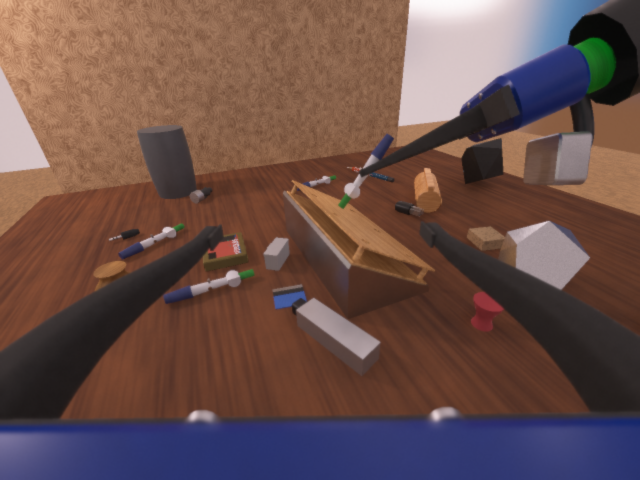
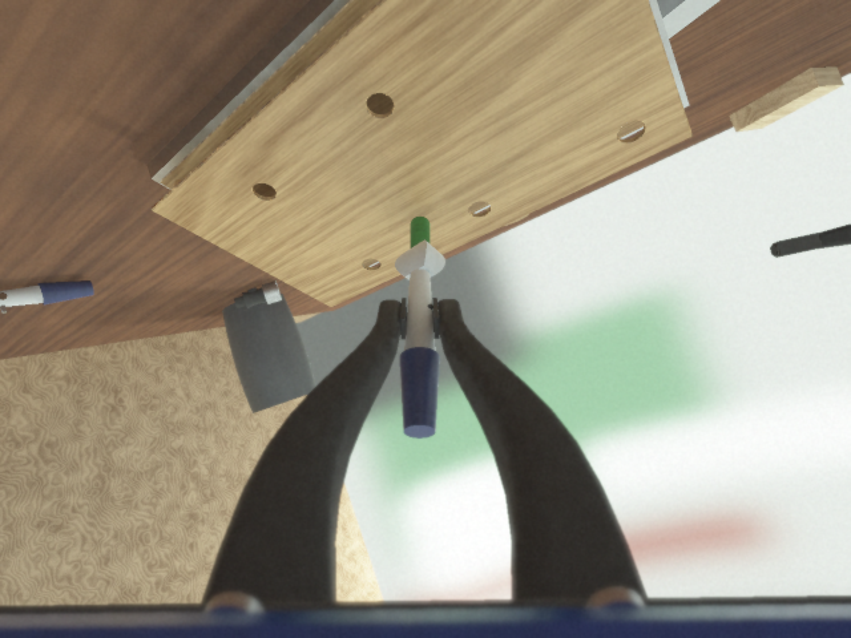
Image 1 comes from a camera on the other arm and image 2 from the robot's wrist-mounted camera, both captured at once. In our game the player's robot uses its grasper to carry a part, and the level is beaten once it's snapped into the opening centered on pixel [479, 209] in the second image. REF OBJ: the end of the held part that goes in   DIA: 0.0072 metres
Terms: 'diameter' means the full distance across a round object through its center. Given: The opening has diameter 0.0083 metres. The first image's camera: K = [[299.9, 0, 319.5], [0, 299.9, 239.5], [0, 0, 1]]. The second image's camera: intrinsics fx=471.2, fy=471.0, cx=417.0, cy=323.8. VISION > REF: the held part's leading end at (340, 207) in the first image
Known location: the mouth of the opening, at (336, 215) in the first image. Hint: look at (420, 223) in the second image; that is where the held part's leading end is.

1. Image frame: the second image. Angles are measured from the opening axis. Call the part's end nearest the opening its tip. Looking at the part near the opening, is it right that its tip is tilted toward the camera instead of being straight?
No

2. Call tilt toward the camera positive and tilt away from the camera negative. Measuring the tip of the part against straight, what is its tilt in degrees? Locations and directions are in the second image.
-7°

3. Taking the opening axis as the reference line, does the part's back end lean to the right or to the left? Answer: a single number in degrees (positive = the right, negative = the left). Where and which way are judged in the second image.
0
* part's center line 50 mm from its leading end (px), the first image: (369, 165)
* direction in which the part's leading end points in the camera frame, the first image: [-0.56, 0.79, 0.26]
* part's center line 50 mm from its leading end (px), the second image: (419, 332)
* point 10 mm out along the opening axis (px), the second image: (481, 230)
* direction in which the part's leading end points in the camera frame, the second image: [0.01, -0.81, 0.59]
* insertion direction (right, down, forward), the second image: [-0.01, -0.87, 0.49]
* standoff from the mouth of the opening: 5.4 mm
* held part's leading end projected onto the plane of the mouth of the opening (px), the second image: (419, 212)
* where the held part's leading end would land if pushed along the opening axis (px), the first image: (338, 211)
